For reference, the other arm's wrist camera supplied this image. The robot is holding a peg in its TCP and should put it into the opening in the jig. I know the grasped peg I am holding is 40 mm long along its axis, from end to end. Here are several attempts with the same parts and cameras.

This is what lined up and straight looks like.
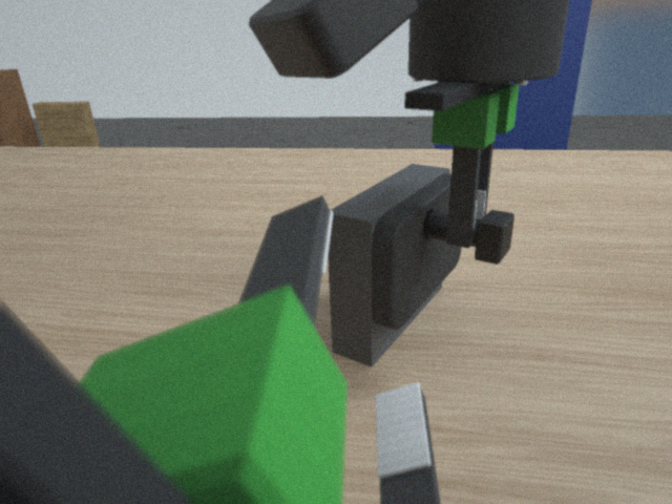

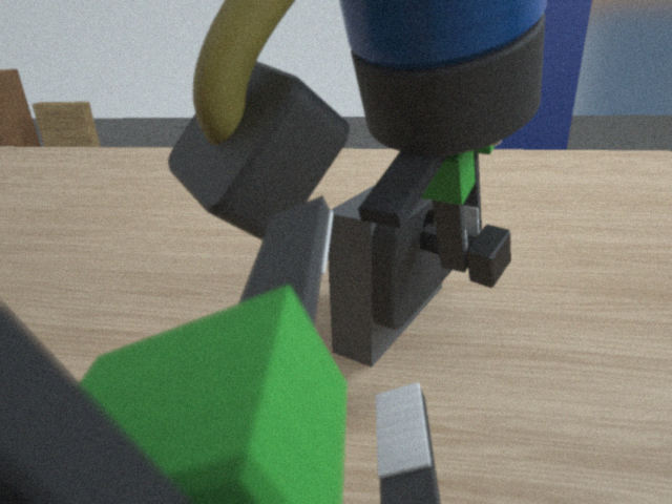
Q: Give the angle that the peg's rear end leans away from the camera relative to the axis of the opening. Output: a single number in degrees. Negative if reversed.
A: -7
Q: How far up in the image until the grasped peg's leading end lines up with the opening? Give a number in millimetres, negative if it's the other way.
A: 6.8
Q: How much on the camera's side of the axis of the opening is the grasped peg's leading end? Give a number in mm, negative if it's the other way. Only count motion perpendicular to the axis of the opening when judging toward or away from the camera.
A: 11.5
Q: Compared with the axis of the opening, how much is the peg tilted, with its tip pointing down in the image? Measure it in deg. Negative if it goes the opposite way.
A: -4
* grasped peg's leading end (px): (426, 237)
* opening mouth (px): (429, 223)

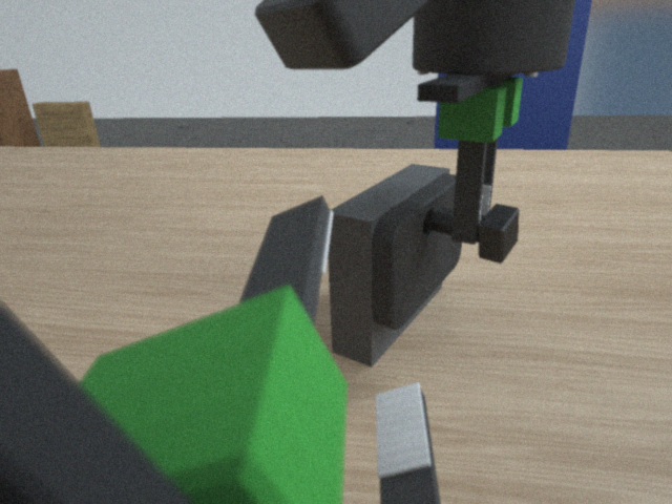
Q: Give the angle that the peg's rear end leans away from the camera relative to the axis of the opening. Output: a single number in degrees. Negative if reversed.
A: -6
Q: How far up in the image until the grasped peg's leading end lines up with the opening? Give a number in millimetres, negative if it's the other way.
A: -3.3
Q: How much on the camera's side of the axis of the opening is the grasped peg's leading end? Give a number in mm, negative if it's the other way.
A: -0.1
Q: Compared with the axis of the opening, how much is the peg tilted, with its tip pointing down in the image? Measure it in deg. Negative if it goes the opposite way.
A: -2
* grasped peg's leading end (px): (436, 218)
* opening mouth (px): (429, 223)

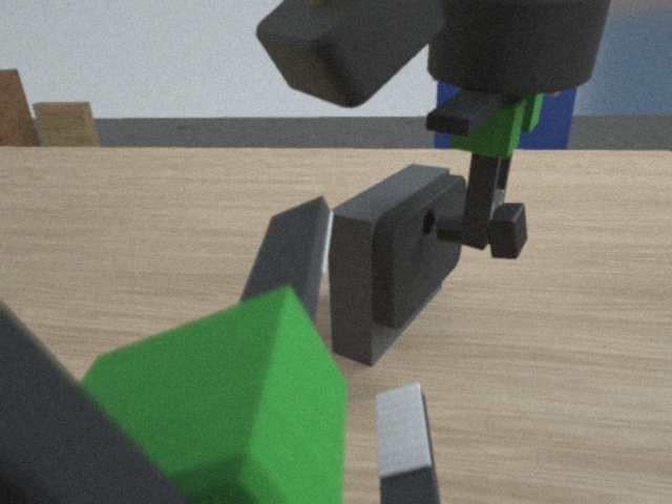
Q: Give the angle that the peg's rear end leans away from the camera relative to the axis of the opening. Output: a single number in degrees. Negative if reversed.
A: -4
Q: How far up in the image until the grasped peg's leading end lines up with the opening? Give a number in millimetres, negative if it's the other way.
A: 1.2
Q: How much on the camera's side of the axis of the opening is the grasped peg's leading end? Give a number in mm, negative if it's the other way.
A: 2.3
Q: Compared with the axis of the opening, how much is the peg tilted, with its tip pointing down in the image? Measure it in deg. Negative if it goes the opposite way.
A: 9
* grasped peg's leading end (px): (441, 228)
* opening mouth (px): (429, 223)
